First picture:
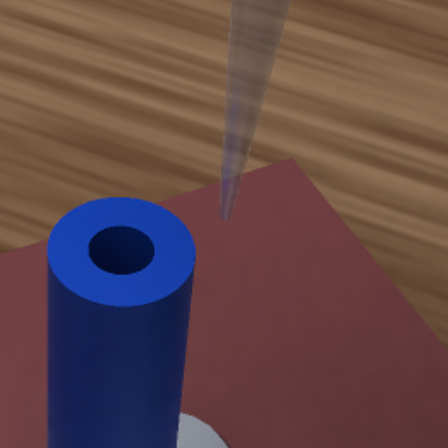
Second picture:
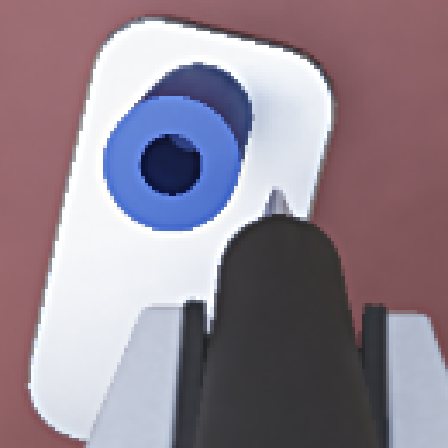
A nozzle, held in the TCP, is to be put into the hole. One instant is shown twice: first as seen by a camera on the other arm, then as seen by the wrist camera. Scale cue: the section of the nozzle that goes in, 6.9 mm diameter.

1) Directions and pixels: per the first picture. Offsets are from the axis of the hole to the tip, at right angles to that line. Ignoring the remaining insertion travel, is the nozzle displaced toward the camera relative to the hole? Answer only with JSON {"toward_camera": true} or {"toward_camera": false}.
{"toward_camera": false}

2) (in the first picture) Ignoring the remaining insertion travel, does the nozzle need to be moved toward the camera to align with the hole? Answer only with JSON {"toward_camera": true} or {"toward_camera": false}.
{"toward_camera": true}
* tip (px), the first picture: (225,215)
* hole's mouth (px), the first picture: (121,249)
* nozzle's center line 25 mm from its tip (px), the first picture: (253,45)
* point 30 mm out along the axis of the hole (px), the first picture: (131,38)
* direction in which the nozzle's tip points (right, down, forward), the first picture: [-0.03, 0.68, 0.73]
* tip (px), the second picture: (276,193)
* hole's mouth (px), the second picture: (171,165)
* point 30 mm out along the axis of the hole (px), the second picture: (147,208)
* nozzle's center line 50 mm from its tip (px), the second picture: (280,301)
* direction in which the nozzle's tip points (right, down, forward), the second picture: [-0.01, -0.35, 0.94]
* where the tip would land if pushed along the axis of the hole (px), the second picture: (276,192)
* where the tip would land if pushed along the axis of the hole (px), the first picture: (224,216)
